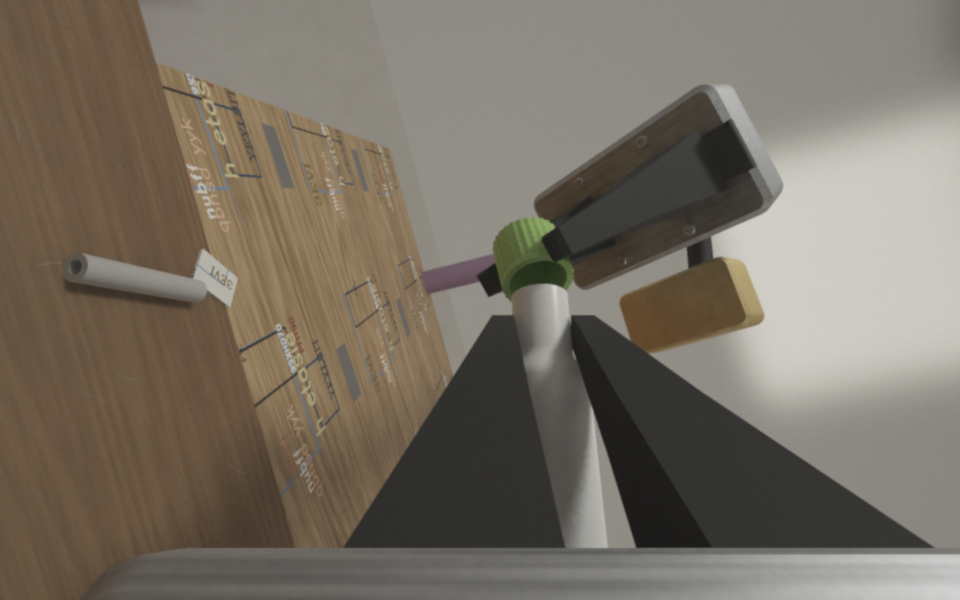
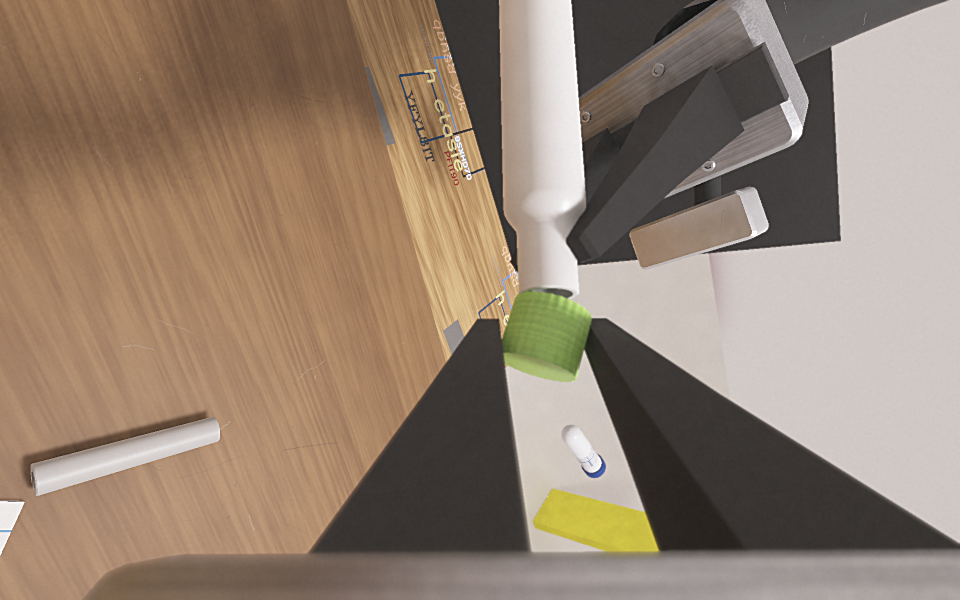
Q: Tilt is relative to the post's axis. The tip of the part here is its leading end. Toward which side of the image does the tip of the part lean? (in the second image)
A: Right

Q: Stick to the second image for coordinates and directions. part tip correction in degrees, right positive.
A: -17

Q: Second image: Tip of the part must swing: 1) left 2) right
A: 1

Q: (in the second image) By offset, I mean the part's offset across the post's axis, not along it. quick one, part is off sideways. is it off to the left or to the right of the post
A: to the right

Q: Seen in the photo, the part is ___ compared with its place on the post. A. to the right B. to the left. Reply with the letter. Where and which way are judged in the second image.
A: A

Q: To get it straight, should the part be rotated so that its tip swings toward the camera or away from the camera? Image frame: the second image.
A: Toward the camera

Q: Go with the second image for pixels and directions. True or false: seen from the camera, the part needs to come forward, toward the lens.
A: True

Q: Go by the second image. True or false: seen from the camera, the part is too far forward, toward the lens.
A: False
